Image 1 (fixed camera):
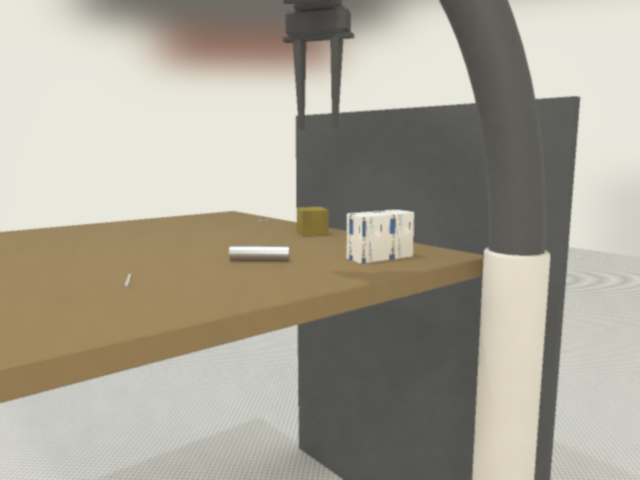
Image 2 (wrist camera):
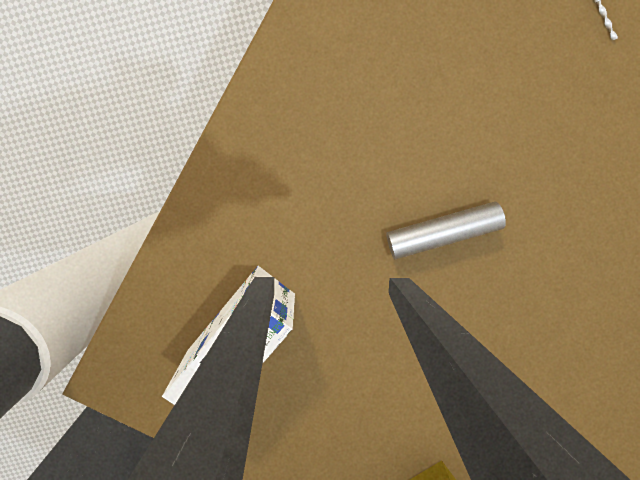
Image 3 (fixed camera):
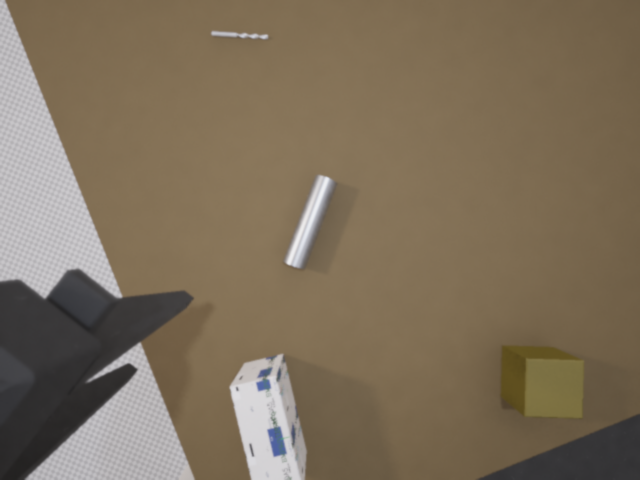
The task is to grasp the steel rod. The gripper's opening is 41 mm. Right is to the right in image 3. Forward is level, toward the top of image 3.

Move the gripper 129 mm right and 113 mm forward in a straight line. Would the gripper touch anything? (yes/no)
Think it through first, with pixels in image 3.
Path of the gripper's tip: (158, 334) to (404, 119)
Height above the table: 192 mm to 192 mm
Nothing is in the way.
Answer: no
